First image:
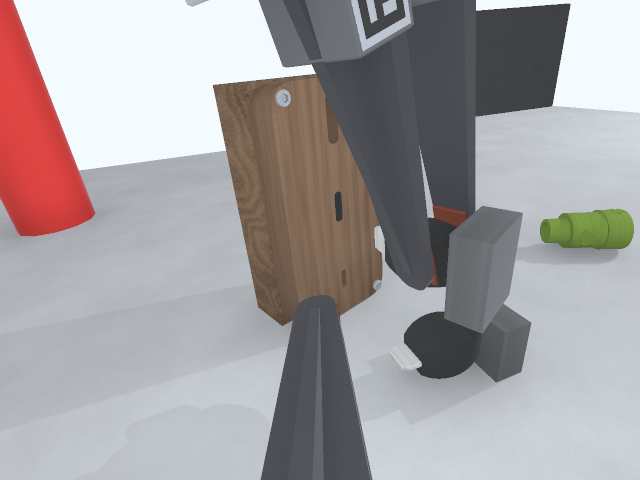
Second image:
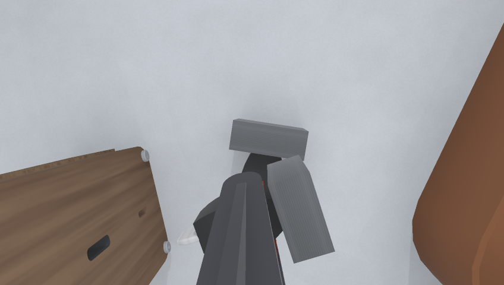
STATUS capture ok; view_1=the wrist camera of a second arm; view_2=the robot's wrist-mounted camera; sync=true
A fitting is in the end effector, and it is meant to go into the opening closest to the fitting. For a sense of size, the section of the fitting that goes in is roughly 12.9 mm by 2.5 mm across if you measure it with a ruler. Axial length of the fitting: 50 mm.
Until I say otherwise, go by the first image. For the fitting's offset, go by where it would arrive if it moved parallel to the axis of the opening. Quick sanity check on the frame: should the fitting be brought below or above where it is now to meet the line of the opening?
Above
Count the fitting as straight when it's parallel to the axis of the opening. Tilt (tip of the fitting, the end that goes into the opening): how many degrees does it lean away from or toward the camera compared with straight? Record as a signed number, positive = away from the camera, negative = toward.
-6°
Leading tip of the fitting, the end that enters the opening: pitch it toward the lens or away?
Away
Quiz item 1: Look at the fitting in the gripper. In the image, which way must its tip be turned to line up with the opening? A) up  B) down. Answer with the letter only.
A
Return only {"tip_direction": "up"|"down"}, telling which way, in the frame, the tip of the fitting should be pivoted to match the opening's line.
{"tip_direction": "up"}
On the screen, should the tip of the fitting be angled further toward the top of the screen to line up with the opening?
Yes
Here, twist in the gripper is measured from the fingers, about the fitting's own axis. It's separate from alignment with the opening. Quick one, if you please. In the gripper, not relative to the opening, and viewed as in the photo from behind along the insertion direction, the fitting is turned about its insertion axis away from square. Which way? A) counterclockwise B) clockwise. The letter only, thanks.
B
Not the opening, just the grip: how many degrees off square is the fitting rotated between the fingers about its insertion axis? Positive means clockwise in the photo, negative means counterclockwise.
16°
